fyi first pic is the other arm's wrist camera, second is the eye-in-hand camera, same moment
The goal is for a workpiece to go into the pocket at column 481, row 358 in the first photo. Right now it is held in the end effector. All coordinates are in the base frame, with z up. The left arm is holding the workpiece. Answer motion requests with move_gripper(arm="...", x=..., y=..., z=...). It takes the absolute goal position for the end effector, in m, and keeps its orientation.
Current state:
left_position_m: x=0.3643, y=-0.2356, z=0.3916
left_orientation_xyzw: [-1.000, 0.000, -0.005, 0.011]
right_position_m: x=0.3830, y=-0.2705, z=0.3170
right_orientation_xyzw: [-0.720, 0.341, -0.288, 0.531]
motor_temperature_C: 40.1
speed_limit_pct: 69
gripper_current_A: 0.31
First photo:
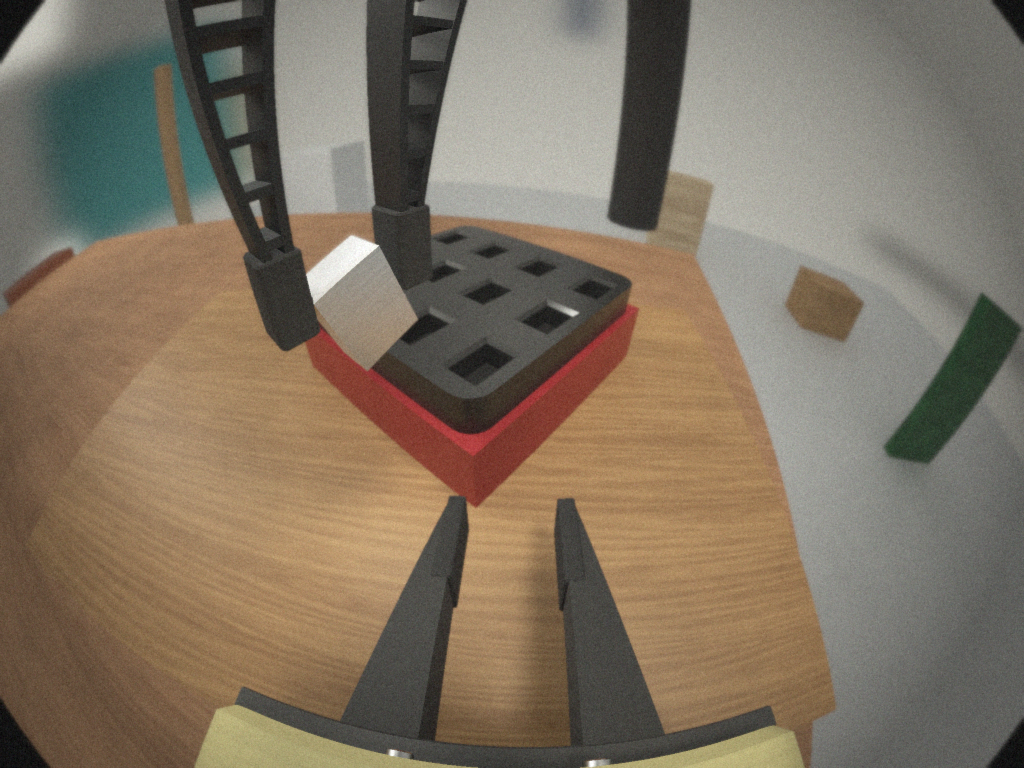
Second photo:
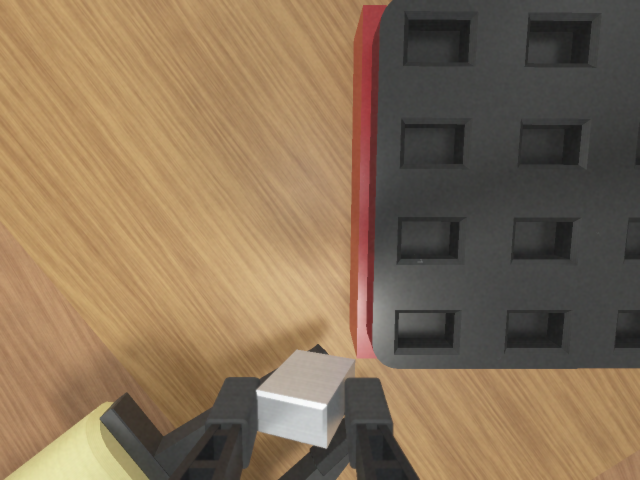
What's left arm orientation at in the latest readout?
[-1.000, 0.000, -0.005, 0.011]
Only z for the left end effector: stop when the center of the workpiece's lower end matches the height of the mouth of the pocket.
move_gripper(arm="left", x=0.3643, y=-0.2356, z=0.3630)
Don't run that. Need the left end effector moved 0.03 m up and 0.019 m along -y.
move_gripper(arm="left", x=0.3643, y=-0.2546, z=0.4216)
